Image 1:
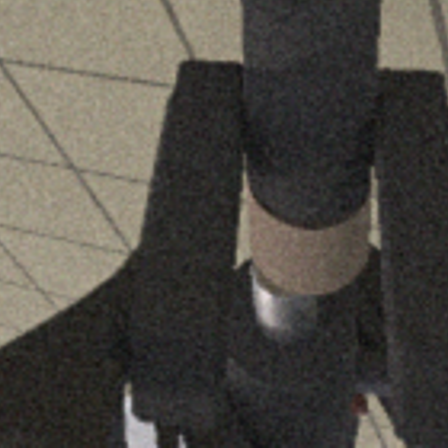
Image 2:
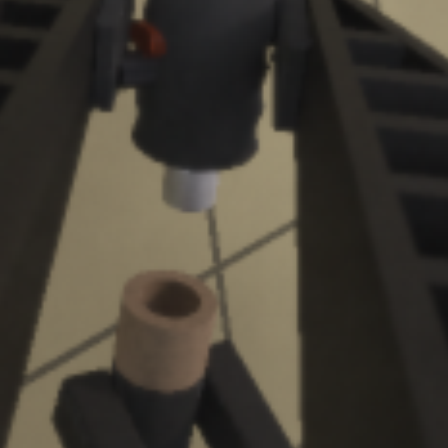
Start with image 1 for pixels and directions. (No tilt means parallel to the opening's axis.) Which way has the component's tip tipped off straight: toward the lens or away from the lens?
Toward the lens, by 1.6°.

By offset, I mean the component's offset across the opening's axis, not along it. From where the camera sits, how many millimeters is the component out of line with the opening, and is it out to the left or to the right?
2 mm, to the left

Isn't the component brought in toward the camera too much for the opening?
No

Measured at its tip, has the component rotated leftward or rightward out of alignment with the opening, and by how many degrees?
Leftward, 2.4°

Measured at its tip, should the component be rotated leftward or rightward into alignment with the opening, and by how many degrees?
Rightward, 2.4°
